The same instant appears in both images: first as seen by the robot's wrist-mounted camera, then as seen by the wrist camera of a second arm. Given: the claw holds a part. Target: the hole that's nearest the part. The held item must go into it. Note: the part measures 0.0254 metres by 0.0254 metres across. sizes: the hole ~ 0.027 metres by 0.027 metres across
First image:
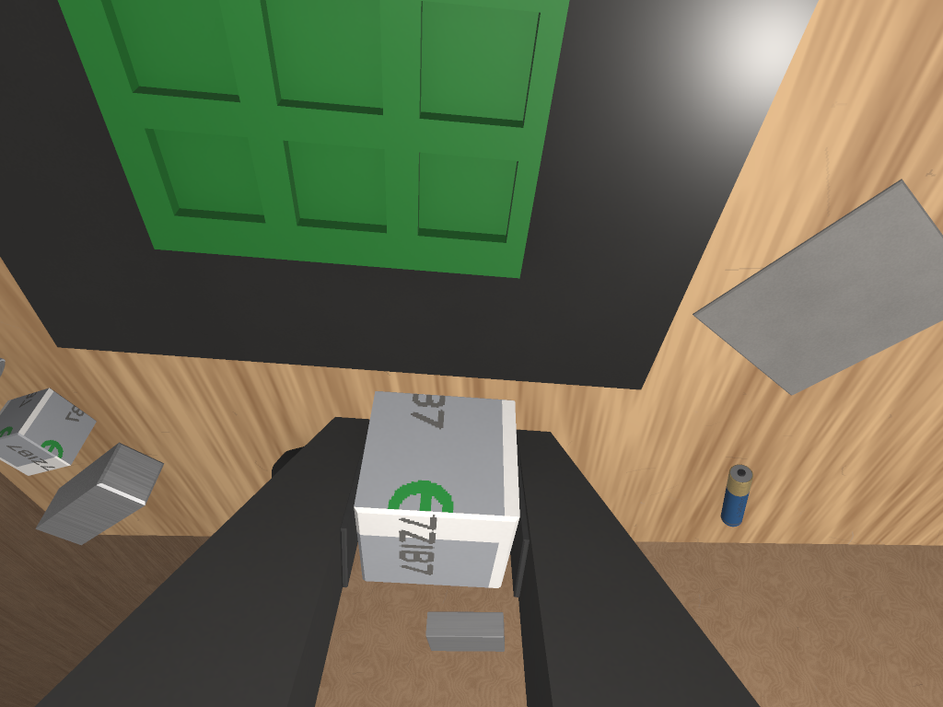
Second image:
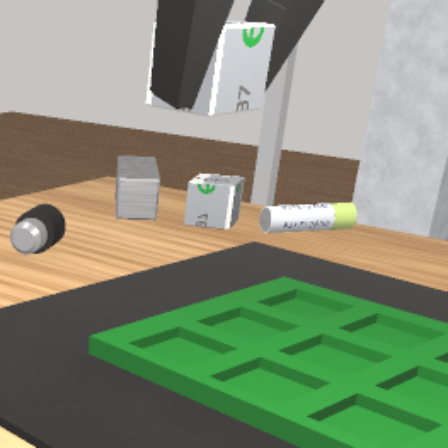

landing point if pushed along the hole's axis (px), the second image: [176, 341]
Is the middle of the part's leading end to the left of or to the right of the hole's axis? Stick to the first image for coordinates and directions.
left
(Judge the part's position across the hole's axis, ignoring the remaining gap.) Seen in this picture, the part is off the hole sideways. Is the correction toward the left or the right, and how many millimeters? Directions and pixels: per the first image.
Toward the right, 1.5 mm
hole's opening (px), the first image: [465, 200]
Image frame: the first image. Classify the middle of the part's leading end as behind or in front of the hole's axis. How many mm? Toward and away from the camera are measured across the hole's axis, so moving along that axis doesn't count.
4.0 mm behind
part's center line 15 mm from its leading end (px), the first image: [437, 503]
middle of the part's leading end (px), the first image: [442, 435]
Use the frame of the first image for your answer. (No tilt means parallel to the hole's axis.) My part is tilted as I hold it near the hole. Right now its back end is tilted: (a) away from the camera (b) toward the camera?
b
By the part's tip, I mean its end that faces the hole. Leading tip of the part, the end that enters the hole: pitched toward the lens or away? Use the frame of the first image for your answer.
Away
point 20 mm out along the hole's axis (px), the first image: [462, 241]
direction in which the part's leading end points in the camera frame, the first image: [0.02, -0.71, 0.71]
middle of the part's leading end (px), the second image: [203, 107]
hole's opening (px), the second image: [182, 345]
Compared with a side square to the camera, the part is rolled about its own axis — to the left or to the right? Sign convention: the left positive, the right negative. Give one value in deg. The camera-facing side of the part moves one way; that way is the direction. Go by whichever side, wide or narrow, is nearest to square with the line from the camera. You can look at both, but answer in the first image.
-0.2
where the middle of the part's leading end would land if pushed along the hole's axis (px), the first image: [459, 212]
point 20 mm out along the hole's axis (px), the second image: [189, 291]
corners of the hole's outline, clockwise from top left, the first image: [418, 152], [518, 161], [506, 243], [417, 235]
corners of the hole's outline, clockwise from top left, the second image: [127, 342], [179, 326], [238, 348], [186, 367]
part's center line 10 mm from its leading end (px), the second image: [207, 73]
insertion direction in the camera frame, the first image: [0.03, -0.72, 0.69]
